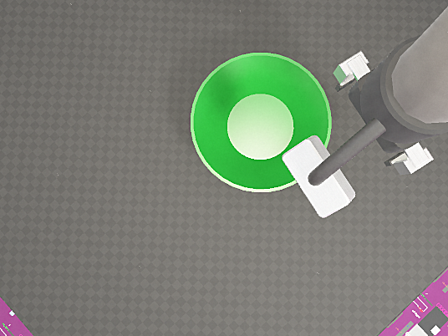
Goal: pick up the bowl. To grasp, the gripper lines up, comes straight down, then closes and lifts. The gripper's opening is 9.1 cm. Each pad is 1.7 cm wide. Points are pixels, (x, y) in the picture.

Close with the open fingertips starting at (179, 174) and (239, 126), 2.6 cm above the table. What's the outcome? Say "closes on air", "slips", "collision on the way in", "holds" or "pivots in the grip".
pivots in the grip
